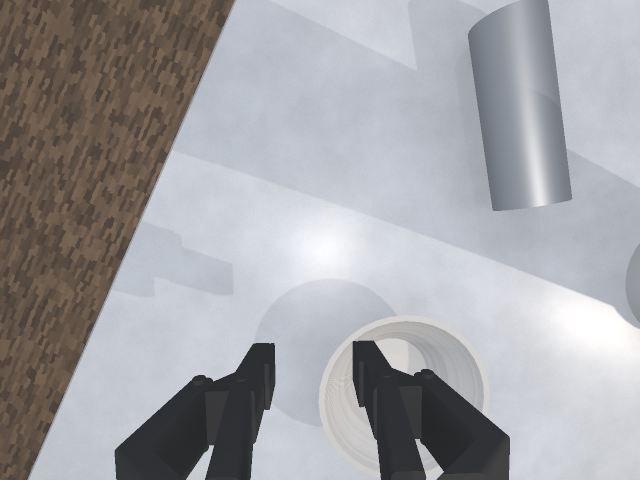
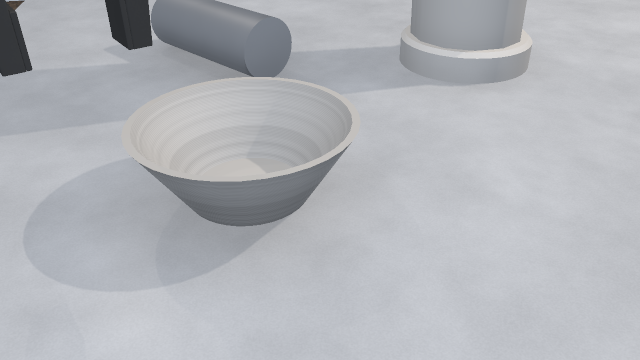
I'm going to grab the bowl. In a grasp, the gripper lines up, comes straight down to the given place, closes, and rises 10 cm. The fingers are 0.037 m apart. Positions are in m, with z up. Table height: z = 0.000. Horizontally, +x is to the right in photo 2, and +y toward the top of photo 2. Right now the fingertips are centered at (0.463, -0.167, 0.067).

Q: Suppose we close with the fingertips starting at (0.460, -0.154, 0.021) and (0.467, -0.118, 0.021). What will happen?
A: The fingers miss it, and close on air.
